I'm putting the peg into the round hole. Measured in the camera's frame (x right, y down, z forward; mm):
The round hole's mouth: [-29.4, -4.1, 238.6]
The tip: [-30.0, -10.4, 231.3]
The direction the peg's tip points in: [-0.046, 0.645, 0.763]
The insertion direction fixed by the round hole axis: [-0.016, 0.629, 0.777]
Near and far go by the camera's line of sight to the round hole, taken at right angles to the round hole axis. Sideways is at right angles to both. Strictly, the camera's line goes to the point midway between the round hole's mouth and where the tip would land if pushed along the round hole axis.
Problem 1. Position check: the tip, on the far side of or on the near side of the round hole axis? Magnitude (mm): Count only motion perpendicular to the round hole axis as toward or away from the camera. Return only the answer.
0 mm
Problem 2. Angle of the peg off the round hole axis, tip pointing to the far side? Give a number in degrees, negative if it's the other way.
-1
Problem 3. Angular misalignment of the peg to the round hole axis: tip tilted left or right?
Left
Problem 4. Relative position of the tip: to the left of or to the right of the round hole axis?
Left
